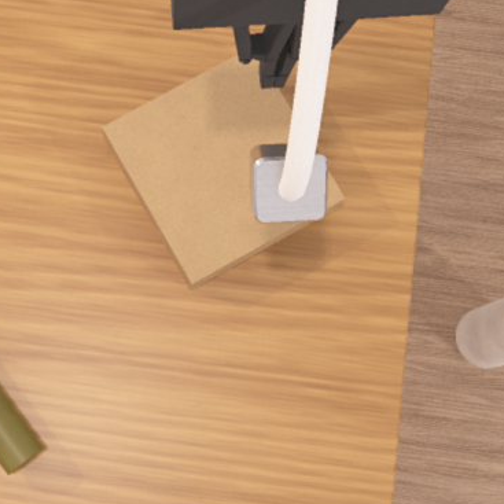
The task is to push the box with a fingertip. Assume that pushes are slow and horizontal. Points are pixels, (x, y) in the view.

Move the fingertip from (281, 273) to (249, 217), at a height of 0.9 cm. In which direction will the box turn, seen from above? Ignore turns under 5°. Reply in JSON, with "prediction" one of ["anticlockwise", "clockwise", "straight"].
{"prediction": "straight"}

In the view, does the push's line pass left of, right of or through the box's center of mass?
Through it

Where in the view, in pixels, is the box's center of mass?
(221, 168)
